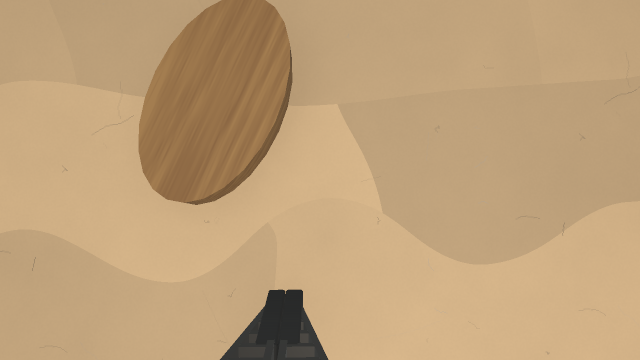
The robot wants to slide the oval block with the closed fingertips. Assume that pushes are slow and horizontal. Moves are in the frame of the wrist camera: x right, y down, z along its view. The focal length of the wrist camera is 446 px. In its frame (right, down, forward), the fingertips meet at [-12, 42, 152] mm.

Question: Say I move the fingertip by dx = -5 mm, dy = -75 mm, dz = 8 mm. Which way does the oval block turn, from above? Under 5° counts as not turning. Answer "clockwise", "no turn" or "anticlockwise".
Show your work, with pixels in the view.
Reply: The push goes from [285, 302] to [273, 86].
In the view, it goes mostly up.
The center of mass is at [220, 102].
The push's line passes right of the center of mass.
Pushing up, right of the center of mass, turns it counterclockwise.
Answer: anticlockwise
